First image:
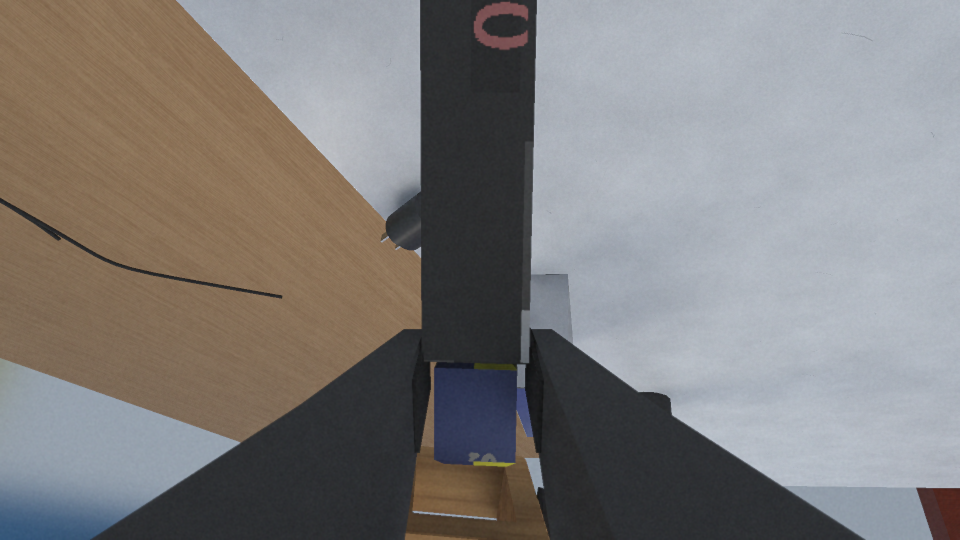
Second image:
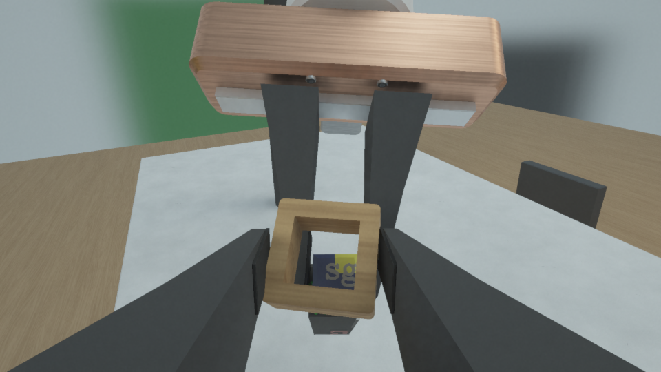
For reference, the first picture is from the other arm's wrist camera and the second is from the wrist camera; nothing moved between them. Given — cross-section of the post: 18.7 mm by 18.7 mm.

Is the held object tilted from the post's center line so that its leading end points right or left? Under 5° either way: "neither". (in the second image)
Right
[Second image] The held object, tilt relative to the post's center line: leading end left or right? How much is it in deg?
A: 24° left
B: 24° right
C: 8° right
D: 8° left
C
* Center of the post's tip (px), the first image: [477, 450]
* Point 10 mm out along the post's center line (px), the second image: [337, 269]
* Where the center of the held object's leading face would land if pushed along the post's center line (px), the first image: [463, 456]
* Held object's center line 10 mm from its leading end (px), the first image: [457, 524]
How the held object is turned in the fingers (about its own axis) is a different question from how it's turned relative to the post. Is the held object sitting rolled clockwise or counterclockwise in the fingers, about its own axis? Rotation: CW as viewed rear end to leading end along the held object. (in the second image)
Clockwise
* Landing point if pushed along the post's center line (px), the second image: [328, 267]
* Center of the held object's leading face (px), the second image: [328, 262]
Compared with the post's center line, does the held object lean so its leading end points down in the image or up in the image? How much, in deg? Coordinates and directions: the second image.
0°
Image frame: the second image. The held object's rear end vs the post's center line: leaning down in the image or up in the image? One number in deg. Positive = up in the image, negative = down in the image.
0
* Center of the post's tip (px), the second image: [336, 276]
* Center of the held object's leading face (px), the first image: [463, 487]
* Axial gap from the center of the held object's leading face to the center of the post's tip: 8.0 mm
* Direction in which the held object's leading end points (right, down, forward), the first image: [0.14, -0.98, -0.14]
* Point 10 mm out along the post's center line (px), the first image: [476, 488]
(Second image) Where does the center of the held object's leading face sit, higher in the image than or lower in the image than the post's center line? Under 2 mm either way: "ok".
Higher
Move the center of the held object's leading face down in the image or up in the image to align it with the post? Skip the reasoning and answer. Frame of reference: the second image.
Down
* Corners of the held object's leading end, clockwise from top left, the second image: [289, 213], [380, 220], [374, 320], [271, 308]
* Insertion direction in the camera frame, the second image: [-0.01, 0.46, 0.89]
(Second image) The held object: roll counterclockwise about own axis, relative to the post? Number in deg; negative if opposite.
-8
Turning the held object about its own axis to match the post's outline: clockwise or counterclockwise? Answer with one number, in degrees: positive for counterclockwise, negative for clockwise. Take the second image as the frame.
+8
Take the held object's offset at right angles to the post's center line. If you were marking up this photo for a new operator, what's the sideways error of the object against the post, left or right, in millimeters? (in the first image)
Left, 3.4 mm
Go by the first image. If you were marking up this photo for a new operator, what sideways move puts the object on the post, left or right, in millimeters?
Right, 3.4 mm
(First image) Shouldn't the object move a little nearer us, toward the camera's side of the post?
No
